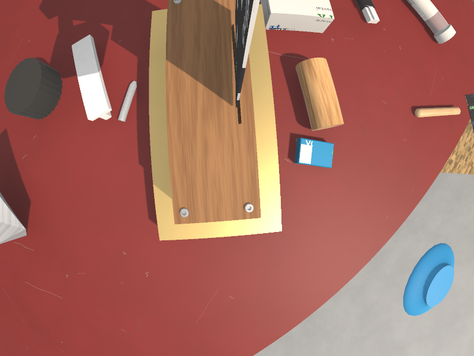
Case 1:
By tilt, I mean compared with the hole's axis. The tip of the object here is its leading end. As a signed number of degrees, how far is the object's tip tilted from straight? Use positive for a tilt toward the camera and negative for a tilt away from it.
-2°

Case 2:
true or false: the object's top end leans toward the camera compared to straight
true

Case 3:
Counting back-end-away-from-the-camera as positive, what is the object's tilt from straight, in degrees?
-2 degrees

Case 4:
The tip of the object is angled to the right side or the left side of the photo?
It is angled to the right side.

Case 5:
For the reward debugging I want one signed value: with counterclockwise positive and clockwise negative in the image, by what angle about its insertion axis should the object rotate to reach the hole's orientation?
4°

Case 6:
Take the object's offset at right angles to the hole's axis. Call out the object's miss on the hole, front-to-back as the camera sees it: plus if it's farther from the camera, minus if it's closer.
+6.9 mm

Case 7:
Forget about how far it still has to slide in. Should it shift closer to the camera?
Yes

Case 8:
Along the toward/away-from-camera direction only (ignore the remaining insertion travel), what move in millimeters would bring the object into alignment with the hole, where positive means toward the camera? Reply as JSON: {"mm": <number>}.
{"mm": 6.9}

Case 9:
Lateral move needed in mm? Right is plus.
1.2 mm

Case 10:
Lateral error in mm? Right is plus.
-1.2 mm

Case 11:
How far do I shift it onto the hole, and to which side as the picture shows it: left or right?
1.2 mm to the right
